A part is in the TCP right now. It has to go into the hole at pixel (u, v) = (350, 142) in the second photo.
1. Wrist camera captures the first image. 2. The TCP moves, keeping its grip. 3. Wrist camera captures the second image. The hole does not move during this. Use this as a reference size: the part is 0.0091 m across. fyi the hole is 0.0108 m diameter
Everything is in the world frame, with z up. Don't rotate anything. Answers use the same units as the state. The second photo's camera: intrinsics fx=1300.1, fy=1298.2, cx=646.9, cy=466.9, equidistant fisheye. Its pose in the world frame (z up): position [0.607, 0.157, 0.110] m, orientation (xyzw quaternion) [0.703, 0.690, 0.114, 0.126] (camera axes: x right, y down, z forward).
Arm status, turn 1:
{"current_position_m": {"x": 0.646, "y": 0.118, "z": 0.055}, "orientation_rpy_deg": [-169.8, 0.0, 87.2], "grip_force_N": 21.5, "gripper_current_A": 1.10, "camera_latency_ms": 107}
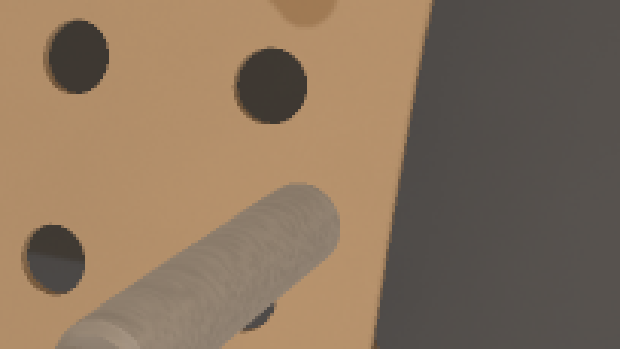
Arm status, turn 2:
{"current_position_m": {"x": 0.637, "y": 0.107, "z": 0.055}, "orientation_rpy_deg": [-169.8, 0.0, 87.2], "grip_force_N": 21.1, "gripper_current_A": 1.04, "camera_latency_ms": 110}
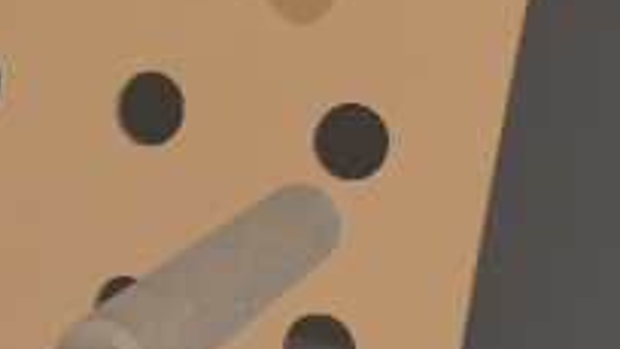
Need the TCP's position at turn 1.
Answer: {"x": 0.646, "y": 0.118, "z": 0.055}

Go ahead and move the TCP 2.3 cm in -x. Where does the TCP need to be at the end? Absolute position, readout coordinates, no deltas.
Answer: {"x": 0.614, "y": 0.107, "z": 0.055}

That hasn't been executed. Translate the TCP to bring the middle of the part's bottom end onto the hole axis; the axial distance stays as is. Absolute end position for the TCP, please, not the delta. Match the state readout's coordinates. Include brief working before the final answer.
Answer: Now at {"x": 0.637, "y": 0.107, "z": 0.055}
Move by {"x": -0.005, "y": -0.005, "z": 0.000}
x: 0.637 - 0.005 = 0.632
y: 0.107 - 0.005 = 0.102
z: 0.055 + 0.000 = 0.055
Answer: {"x": 0.632, "y": 0.102, "z": 0.055}
